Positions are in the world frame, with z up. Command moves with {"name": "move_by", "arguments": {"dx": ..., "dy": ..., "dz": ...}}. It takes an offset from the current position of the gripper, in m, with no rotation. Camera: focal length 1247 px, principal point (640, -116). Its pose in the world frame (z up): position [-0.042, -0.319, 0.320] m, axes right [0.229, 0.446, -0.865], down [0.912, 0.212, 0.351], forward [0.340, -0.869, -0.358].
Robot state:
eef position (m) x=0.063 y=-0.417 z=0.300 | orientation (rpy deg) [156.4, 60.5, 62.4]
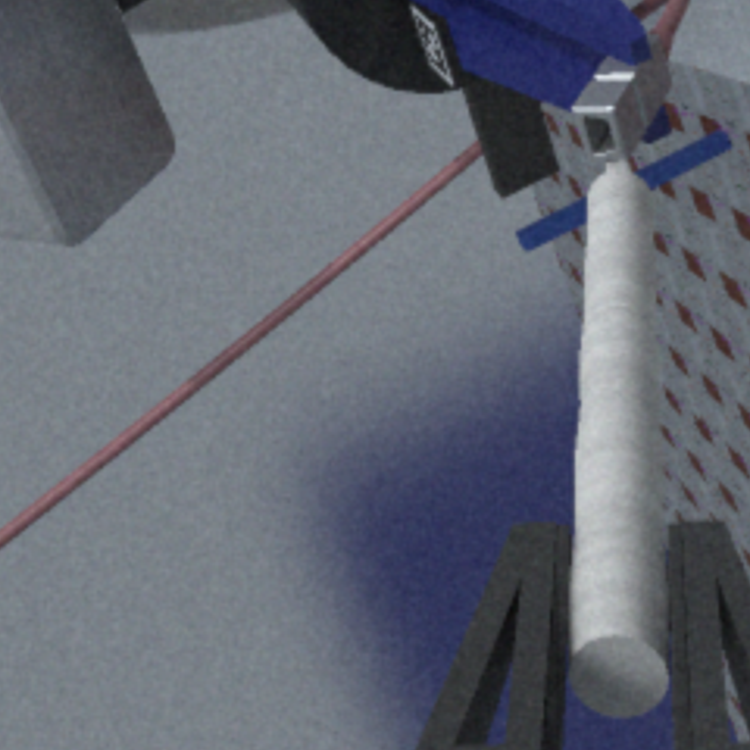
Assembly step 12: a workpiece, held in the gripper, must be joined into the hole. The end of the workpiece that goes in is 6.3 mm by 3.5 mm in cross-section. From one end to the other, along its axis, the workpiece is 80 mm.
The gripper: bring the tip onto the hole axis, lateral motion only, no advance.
{"name": "move_by", "arguments": {"dx": -0.005, "dy": -0.003, "dz": 0.002}}
